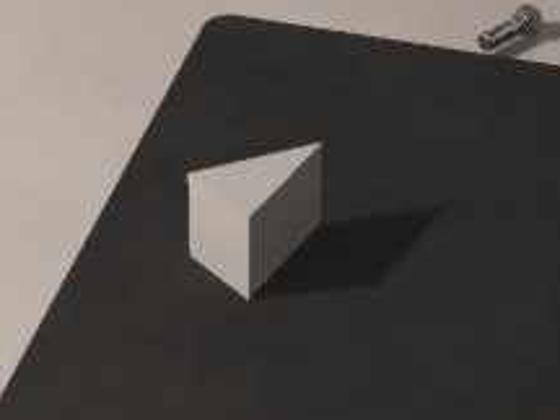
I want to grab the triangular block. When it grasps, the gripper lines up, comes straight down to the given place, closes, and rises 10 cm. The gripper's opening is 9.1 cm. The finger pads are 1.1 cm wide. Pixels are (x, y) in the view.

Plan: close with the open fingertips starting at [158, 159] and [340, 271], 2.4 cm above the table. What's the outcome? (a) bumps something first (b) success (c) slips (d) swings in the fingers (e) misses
b
